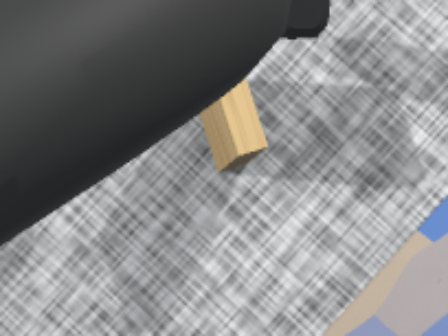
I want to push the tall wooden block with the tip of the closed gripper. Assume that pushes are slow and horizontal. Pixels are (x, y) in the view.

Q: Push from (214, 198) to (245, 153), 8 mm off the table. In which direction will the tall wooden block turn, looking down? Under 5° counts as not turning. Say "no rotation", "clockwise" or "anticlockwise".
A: anticlockwise

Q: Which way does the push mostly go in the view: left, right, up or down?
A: up
